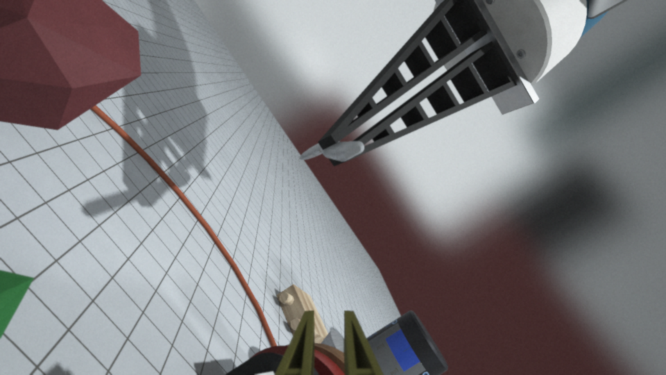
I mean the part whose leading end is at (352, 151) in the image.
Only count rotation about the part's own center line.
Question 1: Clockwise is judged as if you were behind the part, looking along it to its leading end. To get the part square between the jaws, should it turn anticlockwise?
No

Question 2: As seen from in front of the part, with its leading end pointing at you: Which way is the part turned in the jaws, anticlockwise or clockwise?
Clockwise

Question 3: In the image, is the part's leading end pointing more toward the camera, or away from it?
Toward
